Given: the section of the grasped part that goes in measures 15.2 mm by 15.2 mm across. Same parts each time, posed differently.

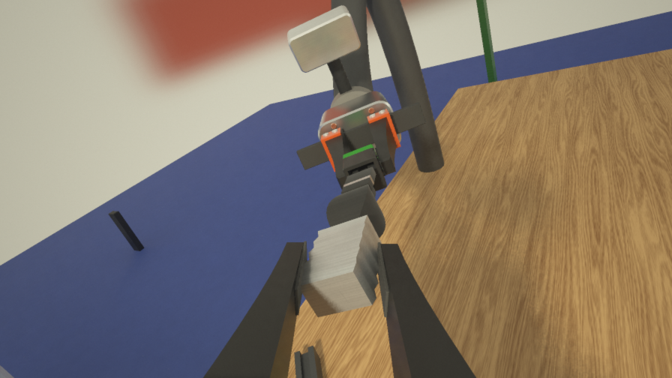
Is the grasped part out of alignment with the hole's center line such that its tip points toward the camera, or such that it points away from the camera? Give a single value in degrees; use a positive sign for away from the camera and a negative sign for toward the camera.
-3
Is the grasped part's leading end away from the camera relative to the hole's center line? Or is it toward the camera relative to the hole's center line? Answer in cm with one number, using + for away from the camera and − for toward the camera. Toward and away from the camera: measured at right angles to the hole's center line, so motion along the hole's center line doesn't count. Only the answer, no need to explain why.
0.00
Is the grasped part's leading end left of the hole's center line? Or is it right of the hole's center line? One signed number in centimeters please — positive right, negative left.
0.00
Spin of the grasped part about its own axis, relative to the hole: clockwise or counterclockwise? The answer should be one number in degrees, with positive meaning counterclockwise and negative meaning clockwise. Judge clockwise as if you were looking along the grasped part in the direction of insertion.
4
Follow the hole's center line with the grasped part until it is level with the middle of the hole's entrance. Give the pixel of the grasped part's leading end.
(365, 178)

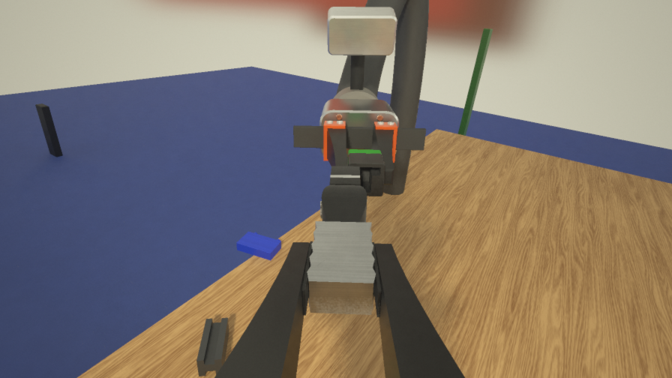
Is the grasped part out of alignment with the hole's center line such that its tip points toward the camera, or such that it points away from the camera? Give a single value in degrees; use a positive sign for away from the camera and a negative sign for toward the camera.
-6
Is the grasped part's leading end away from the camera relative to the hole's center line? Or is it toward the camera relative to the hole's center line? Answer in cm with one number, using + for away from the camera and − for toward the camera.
-0.39
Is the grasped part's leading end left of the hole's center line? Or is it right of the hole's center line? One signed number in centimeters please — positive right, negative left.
-1.14
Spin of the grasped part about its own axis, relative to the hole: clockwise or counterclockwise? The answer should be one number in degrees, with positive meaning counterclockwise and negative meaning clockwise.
1
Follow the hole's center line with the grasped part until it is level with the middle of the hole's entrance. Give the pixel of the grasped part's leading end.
(345, 175)

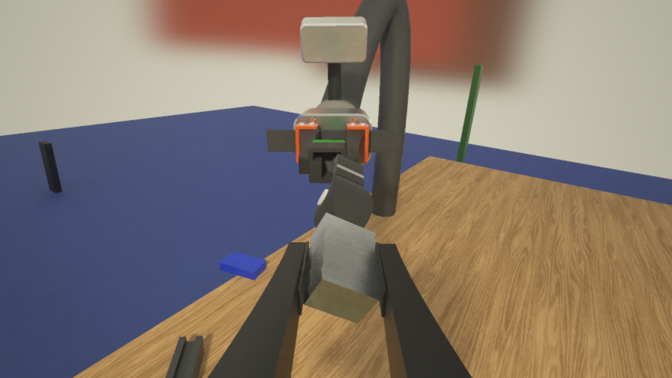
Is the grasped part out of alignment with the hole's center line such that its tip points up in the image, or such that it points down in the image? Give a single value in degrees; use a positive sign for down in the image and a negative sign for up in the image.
-17
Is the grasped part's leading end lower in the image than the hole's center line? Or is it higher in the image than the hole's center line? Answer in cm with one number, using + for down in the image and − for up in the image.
0.12
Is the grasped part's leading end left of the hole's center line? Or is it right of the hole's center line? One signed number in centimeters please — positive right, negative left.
0.94
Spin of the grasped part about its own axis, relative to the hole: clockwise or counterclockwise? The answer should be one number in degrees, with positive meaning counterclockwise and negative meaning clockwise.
-27
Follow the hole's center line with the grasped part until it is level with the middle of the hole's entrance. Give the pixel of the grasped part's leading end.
(343, 168)

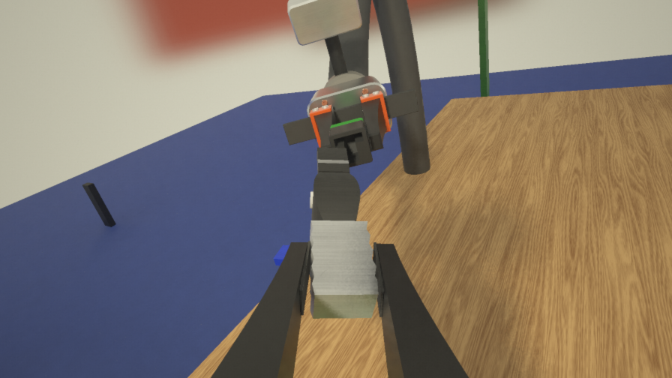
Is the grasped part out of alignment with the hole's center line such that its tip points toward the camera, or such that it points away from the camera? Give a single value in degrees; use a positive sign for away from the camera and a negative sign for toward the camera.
-18
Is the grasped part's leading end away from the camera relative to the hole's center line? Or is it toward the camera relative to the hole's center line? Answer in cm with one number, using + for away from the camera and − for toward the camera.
0.44
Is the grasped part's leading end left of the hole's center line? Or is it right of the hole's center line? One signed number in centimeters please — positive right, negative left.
-1.08
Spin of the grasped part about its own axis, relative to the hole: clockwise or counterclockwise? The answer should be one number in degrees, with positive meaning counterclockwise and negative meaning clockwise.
-20
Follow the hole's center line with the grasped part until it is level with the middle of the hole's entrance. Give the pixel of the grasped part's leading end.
(330, 156)

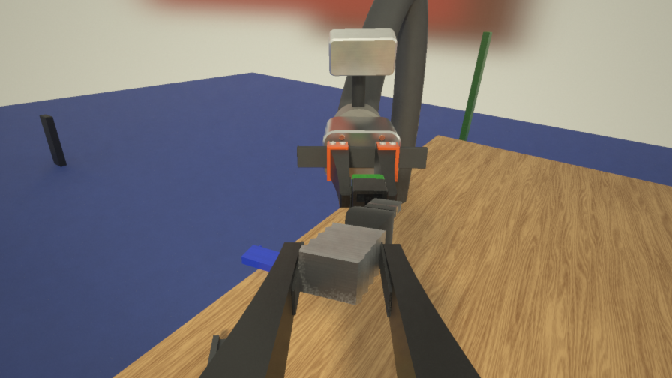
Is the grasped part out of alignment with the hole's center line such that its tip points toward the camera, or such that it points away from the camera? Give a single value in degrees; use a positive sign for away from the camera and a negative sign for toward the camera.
15
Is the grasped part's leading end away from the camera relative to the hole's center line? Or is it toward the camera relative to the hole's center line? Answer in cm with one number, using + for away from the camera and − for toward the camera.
0.25
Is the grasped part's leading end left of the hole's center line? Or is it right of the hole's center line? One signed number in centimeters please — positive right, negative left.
0.89
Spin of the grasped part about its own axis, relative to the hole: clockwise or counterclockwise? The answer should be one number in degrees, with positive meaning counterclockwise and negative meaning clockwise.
0
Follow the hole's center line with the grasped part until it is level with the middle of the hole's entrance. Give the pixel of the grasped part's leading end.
(385, 207)

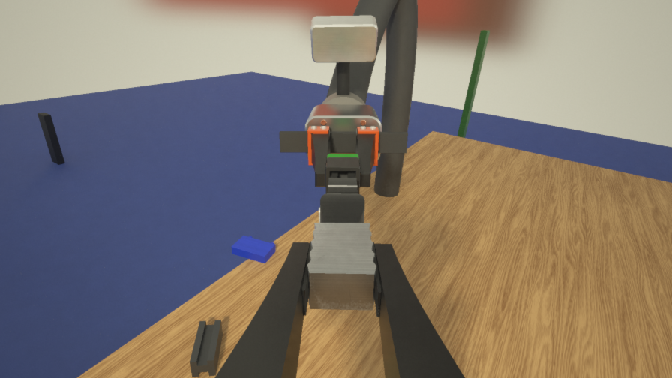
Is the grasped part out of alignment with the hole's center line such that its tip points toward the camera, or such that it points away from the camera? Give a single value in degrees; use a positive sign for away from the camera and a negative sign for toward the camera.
0
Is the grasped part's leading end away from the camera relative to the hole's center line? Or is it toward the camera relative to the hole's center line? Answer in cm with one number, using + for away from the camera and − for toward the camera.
0.00
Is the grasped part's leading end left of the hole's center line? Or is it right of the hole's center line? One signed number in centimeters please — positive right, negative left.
0.00
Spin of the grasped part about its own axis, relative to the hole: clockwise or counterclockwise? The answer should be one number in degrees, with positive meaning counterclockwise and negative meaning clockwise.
0
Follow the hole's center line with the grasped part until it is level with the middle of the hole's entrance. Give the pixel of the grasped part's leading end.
(342, 183)
